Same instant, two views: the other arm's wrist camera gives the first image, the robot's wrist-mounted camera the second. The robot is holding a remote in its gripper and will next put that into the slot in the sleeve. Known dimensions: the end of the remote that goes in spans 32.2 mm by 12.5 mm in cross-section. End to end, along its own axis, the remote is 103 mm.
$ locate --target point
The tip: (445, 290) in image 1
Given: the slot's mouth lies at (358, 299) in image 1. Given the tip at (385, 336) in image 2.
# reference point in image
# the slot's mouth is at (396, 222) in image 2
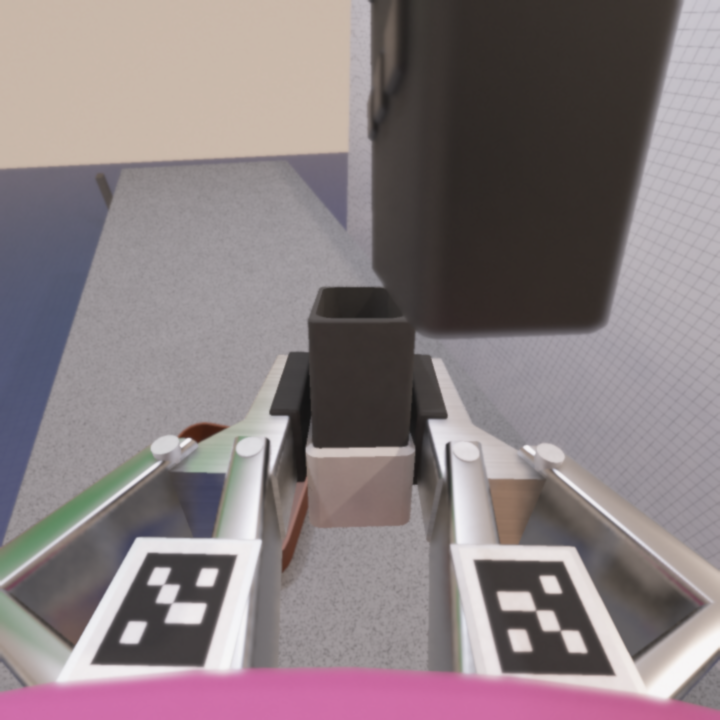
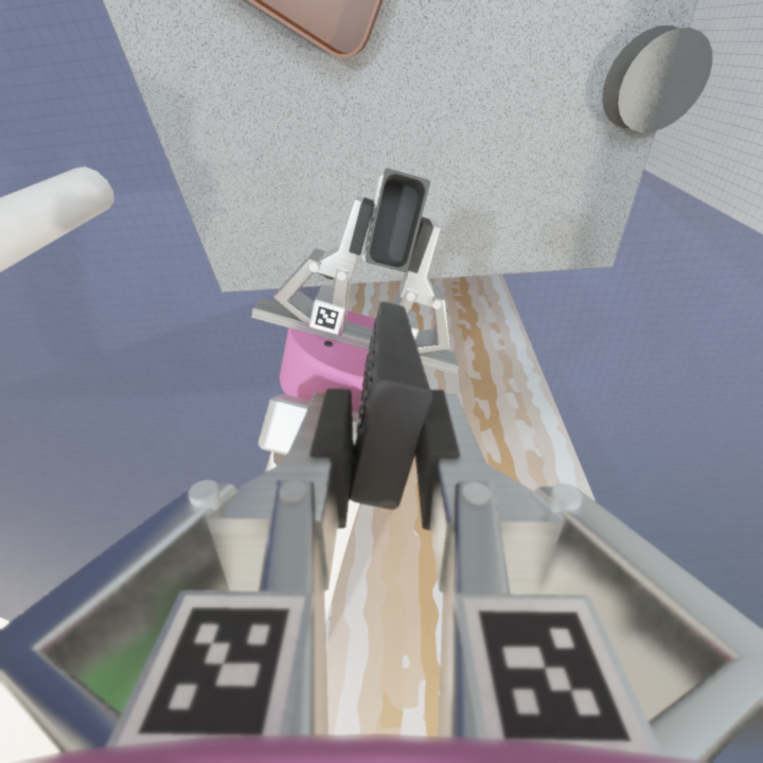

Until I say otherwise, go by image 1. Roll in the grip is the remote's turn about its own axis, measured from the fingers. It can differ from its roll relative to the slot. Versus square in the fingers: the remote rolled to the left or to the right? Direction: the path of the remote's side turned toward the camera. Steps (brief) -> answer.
Across its tip, its midline runs from (389, 291) to (501, 288)
Square in the fingers, that would run from (393, 294) to (494, 286)
So it's rolled about 13° to the left
=> left

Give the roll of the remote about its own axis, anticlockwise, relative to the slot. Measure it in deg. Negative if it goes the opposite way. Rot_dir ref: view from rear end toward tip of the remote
1

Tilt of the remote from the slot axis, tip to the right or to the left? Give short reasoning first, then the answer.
Tip at (445, 290)
20 mm back along its center line: (462, 44)
If it were straight, that would be at (467, 46)
The difference has a component of 6.7 px to the left
At about 12.36 px/mm, that's 6.7 / 12.36 = 0.5 mm
Its rear end leans asin(0.5 / 20) = 1° that way, so its tip points to the right
=> right

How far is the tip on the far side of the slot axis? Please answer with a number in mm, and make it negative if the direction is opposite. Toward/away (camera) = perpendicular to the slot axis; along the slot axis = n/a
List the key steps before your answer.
Tip at (445, 290), slot at (358, 299)
Gap along the axis ≈ 10.6 mm
Pushed straight in, it lands at (437, 385)
Its miss has a component of 72.5 px nearer to the camera
Scale that way ≈ 1.47 px/mm
Offset = 72.5 / 1.47 = 49.3 mm
=> -49.3

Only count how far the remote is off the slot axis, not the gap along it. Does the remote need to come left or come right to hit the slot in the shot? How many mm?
Left, 12.5 mm

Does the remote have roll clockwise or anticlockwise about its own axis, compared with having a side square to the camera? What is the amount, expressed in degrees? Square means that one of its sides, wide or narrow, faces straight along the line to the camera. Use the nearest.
16° anticlockwise

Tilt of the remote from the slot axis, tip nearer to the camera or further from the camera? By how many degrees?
1° further
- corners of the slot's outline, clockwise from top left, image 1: (323, 287), (387, 287), (410, 318), (314, 318)
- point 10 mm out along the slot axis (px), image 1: (358, 256)
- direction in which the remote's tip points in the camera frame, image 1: [0.02, 0.93, 0.36]
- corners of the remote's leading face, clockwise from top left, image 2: (380, 301), (405, 307), (389, 369), (366, 364)
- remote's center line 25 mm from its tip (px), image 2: (385, 351)
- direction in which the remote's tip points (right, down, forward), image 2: [0.00, -0.36, 0.93]
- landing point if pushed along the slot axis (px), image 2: (384, 331)

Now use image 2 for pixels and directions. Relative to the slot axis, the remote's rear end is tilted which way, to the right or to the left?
left
